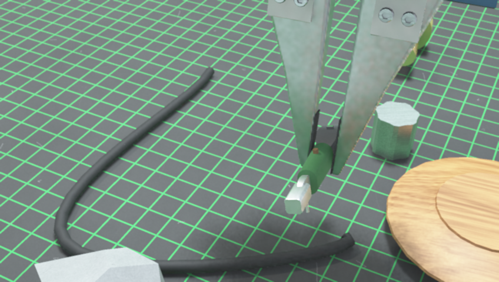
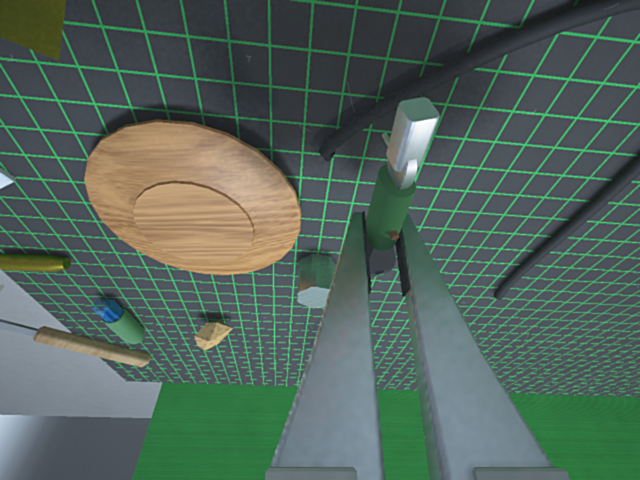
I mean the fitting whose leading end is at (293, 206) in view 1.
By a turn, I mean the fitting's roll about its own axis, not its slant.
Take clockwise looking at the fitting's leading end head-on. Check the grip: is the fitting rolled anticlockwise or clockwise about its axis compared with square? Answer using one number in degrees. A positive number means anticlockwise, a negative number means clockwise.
15.1
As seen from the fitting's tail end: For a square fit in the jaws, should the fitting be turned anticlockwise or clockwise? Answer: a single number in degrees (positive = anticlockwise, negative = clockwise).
15.1
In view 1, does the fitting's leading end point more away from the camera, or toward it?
Toward
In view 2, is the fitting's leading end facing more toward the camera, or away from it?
Toward
